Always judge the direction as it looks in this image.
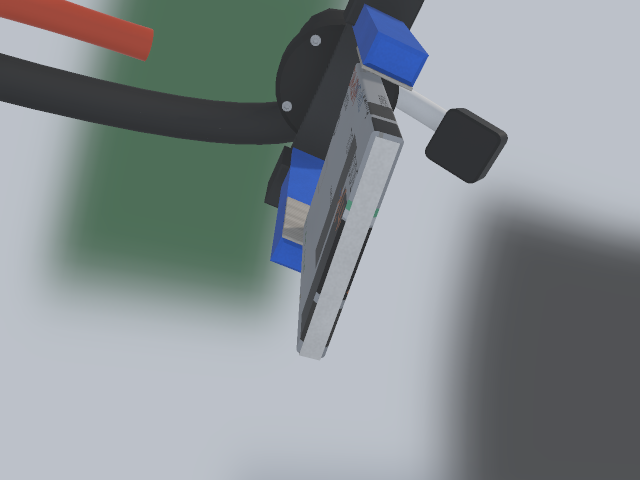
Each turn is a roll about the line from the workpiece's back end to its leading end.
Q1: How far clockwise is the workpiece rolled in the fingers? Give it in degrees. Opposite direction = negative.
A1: -7.4

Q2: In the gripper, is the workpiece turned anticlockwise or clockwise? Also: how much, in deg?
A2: anticlockwise, 7.4 degrees
